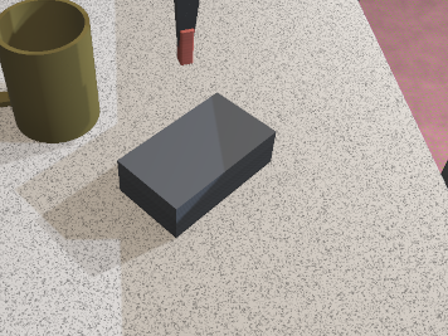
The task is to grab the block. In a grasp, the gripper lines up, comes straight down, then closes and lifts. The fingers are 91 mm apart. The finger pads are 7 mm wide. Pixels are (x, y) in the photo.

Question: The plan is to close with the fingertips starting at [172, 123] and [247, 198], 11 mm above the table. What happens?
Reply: It's held firmly, and lifts cleanly.
